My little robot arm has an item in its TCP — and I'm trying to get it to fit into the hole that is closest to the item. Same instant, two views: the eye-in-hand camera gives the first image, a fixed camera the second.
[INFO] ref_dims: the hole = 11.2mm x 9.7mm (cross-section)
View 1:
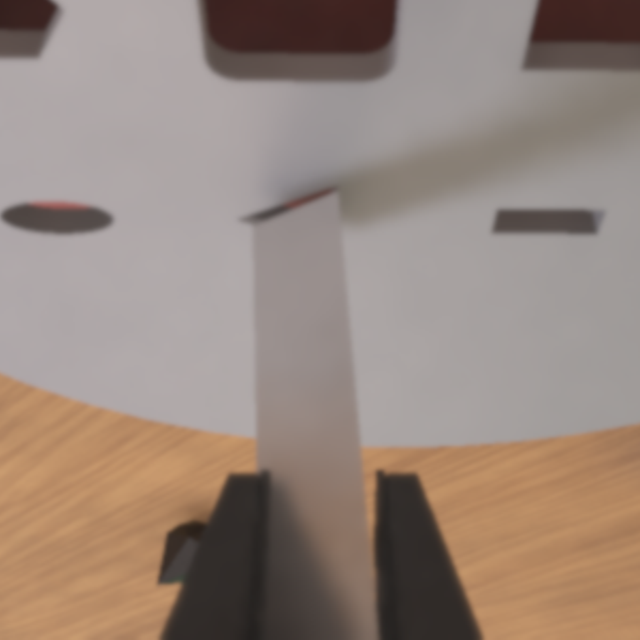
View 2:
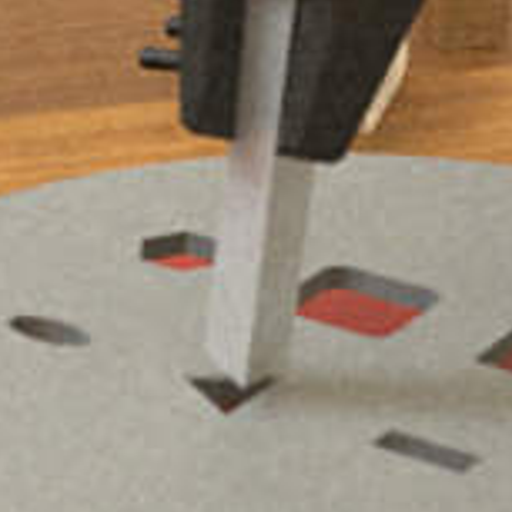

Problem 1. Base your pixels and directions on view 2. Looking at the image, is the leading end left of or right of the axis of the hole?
right
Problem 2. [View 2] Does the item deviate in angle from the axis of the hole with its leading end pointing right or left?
left
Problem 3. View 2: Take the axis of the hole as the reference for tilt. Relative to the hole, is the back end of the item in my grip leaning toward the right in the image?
Yes
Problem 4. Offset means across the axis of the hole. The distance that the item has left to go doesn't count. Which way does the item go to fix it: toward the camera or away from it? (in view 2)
Toward the camera, 1.8 mm.
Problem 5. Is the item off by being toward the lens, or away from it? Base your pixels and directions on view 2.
Away from the lens, 1.8 mm.
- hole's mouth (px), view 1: (303, 220)
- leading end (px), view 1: (309, 223)
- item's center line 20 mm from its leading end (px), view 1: (319, 388)
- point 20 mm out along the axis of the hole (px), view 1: (299, 384)
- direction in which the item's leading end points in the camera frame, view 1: [-0.06, -0.74, 0.67]
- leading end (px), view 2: (245, 367)
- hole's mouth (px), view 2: (228, 388)
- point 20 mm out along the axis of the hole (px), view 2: (233, 244)
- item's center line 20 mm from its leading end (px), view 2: (263, 223)
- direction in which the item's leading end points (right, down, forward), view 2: [-0.05, 0.90, 0.43]
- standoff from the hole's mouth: 2.2 mm
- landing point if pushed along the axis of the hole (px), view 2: (244, 382)
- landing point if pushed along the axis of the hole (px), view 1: (309, 207)
